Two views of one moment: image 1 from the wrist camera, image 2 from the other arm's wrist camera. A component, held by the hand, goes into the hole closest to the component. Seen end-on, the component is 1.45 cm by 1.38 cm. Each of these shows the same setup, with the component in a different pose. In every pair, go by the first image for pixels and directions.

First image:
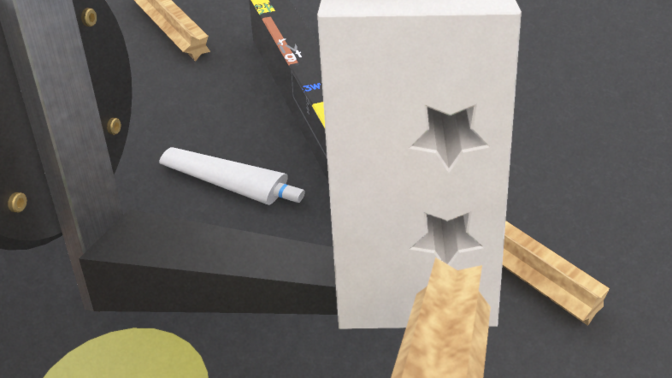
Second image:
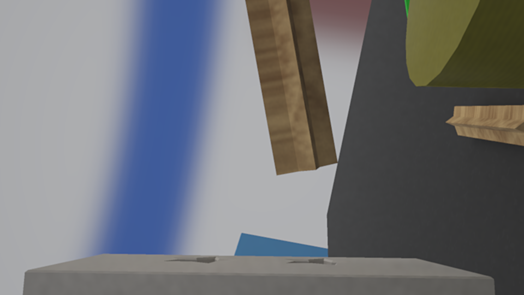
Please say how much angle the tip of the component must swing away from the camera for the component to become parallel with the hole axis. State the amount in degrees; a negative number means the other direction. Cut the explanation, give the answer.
-12

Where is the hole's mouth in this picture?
(447, 238)

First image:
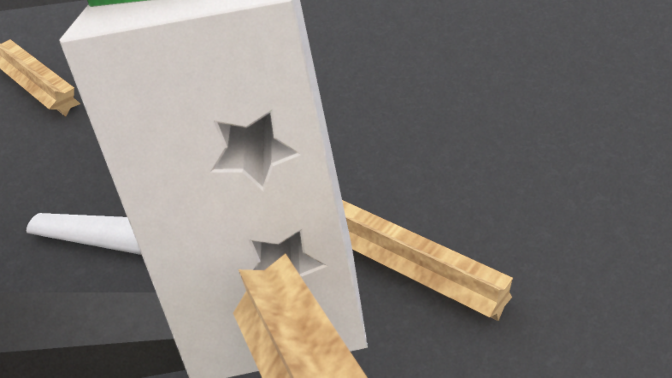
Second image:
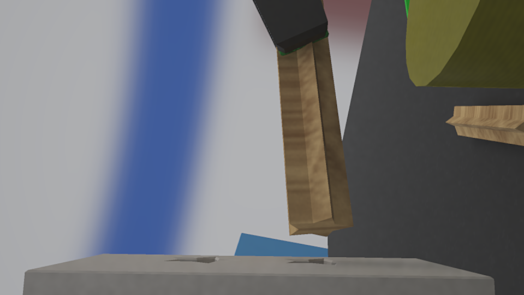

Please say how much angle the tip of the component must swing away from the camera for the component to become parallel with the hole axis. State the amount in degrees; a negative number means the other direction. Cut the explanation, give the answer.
-7

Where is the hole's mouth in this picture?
(283, 263)

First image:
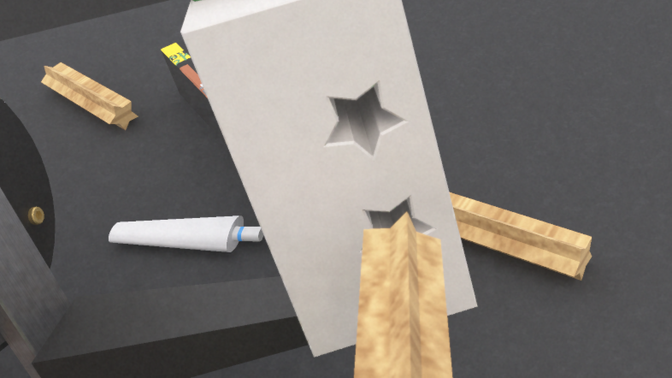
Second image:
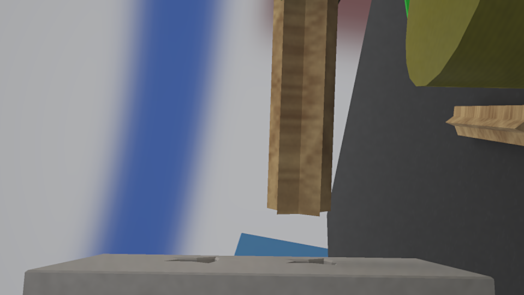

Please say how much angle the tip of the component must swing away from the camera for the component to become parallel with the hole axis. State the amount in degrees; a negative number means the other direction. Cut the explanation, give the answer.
1

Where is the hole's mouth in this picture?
(395, 230)

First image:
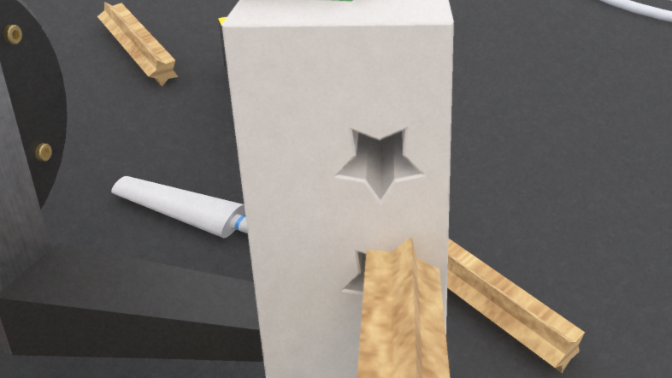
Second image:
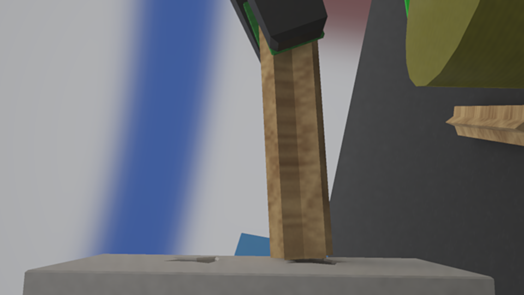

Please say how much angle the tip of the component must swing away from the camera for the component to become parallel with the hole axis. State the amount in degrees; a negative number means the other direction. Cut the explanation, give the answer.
-4

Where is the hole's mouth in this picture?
(382, 279)
